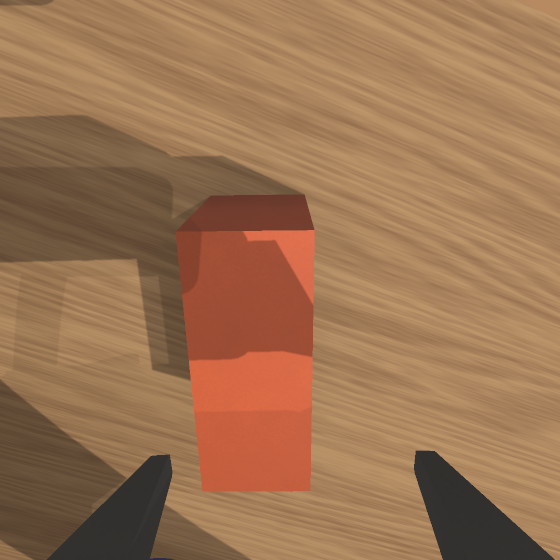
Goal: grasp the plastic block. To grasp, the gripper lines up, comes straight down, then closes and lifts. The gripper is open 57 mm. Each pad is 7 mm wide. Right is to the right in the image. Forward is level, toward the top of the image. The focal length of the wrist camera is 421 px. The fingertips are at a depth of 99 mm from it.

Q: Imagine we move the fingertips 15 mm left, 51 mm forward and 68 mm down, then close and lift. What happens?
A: It's held firmly, and lifts cleanly.

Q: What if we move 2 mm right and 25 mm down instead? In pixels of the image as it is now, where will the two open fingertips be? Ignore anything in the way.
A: (198, 397) and (395, 394)

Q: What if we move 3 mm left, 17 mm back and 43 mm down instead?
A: (198, 406) and (364, 403)
